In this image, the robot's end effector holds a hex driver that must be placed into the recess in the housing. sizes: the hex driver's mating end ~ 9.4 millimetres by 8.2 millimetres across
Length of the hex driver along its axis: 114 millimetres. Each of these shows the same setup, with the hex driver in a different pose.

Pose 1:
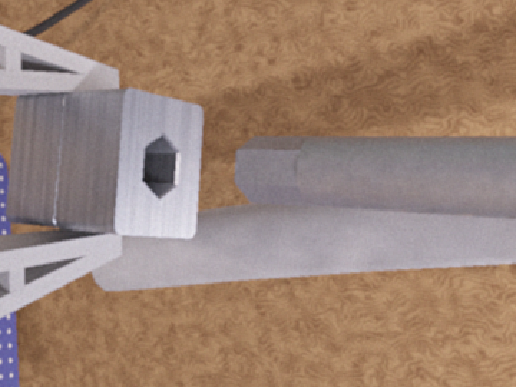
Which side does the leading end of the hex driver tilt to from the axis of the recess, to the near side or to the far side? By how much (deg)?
0 degrees

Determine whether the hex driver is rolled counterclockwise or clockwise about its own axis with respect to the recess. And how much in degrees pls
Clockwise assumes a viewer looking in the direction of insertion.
0 degrees

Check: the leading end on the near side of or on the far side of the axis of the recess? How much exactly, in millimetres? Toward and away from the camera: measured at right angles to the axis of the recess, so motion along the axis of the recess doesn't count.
0 mm

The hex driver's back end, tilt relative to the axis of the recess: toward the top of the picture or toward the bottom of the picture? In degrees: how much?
0 degrees
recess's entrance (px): (161, 166)

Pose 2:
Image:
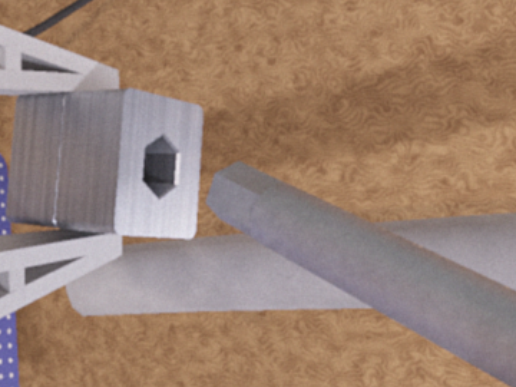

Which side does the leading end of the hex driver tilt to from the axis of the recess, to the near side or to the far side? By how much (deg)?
12 degrees to the far side

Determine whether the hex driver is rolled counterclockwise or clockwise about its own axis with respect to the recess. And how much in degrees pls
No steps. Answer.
2 degrees counterclockwise

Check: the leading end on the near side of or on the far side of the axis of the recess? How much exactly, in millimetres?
4 mm to the far side

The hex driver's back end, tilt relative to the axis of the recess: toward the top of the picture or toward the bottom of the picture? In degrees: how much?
18 degrees down
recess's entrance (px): (161, 166)

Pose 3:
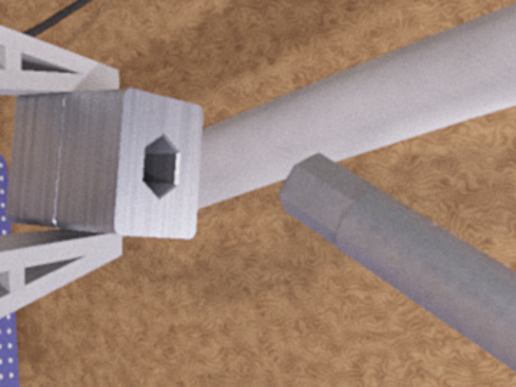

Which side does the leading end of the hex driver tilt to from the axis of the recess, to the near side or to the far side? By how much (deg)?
1 degree to the far side

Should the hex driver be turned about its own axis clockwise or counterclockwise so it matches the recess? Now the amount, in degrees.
0 degrees

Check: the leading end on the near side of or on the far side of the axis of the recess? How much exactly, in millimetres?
1 mm to the far side

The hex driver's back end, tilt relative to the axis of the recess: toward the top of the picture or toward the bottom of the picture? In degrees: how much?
29 degrees down
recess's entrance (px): (161, 166)

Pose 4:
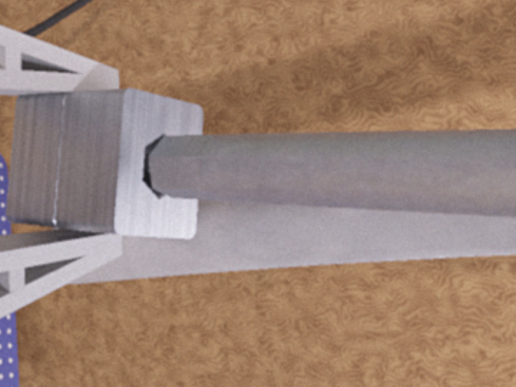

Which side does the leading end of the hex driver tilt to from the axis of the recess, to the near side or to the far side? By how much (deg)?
2 degrees to the far side

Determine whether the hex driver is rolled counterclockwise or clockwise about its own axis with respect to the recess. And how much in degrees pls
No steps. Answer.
16 degrees counterclockwise

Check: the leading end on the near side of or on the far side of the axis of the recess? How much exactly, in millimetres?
5 mm to the near side

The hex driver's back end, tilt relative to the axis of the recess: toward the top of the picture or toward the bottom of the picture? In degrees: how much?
1 degree up
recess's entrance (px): (161, 166)

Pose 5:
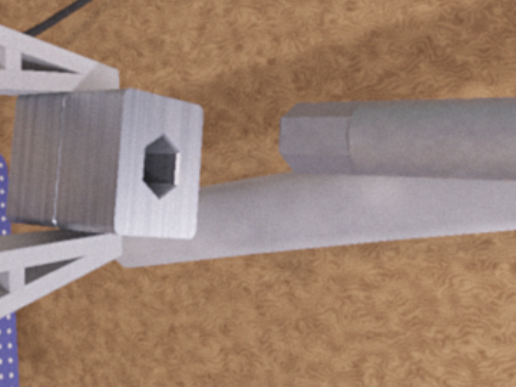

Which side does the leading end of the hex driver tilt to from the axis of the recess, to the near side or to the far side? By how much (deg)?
1 degree to the near side

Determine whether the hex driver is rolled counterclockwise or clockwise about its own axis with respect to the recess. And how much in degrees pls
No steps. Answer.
2 degrees counterclockwise

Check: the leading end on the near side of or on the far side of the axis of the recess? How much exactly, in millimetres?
2 mm to the near side

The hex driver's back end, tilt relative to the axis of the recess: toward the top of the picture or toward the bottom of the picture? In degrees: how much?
0 degrees
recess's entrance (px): (161, 166)

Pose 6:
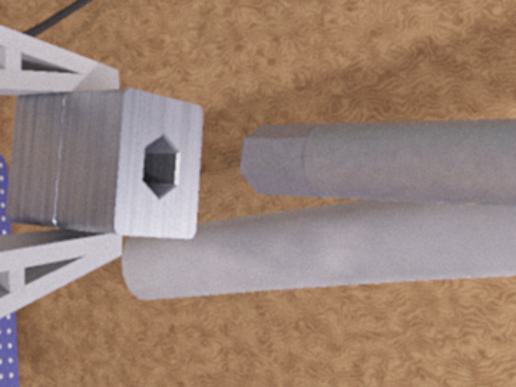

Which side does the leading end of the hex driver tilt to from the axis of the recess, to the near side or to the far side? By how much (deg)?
3 degrees to the far side

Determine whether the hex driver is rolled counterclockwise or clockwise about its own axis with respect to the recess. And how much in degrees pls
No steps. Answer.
0 degrees

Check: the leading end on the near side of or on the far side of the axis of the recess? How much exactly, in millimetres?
4 mm to the near side

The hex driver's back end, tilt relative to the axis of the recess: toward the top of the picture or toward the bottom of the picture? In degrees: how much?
0 degrees
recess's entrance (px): (161, 166)

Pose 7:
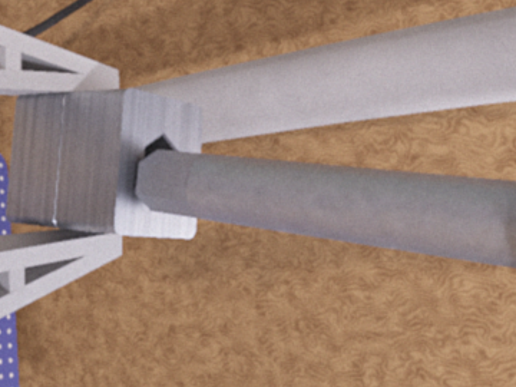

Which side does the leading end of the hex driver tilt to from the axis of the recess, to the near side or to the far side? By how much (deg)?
0 degrees

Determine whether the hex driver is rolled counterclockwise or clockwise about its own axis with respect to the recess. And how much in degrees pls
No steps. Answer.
0 degrees

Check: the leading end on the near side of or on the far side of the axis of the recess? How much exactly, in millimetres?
3 mm to the near side

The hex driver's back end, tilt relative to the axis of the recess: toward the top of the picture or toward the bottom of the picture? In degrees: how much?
3 degrees down
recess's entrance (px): (161, 166)

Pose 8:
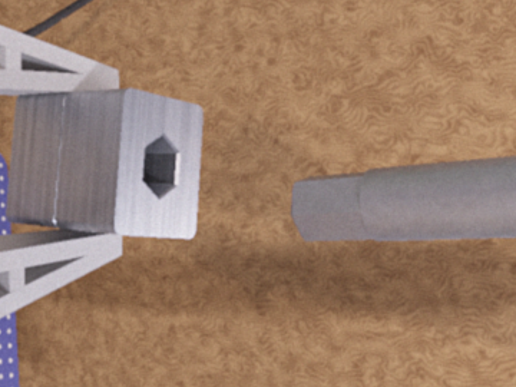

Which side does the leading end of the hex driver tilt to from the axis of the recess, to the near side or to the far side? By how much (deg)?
1 degree to the near side

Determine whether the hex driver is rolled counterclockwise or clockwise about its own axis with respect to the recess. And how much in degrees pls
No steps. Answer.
16 degrees clockwise

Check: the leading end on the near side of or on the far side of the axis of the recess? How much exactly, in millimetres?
3 mm to the far side

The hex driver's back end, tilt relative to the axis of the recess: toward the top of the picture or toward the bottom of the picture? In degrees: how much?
7 degrees up
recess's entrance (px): (161, 166)
